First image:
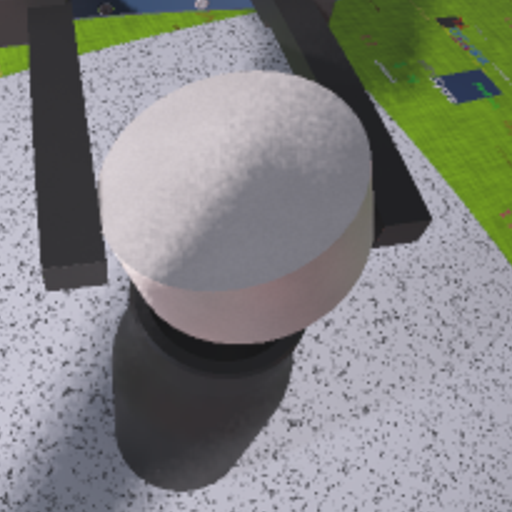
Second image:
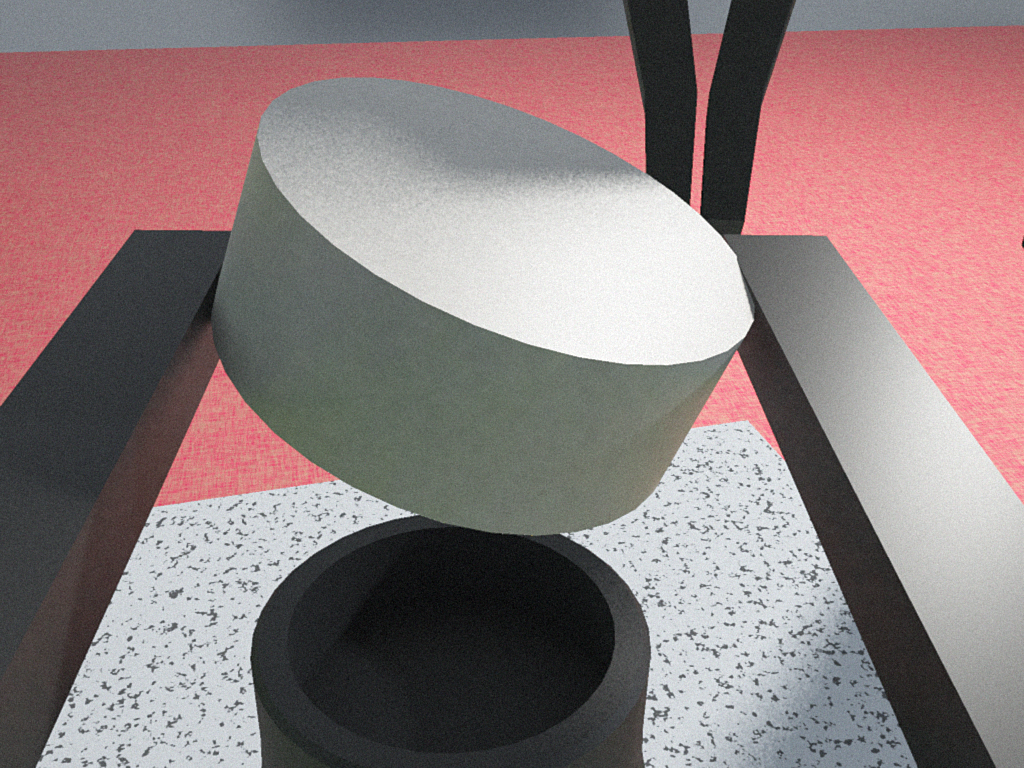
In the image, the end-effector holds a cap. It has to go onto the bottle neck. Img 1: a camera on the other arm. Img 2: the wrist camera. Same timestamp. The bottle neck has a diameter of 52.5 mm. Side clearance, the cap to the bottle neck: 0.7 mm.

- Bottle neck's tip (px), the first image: [222, 290]
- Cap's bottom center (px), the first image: [249, 229]
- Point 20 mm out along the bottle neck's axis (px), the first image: [233, 252]
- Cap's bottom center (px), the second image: [450, 364]
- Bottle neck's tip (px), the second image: [452, 625]
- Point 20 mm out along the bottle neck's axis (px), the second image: [450, 501]
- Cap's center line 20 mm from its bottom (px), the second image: [509, 222]
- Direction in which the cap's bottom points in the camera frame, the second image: [-0.35, 0.77, 0.53]
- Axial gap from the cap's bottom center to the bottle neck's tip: 36.7 mm
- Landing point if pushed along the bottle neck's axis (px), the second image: [453, 602]
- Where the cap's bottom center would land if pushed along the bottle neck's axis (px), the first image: [225, 305]
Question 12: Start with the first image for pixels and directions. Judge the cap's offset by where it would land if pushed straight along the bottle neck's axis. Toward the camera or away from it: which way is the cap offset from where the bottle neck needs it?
Toward
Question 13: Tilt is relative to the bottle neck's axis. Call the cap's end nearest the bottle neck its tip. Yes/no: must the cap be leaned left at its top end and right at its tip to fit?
no
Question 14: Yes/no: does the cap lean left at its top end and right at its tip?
yes
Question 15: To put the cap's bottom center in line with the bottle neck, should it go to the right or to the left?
Left
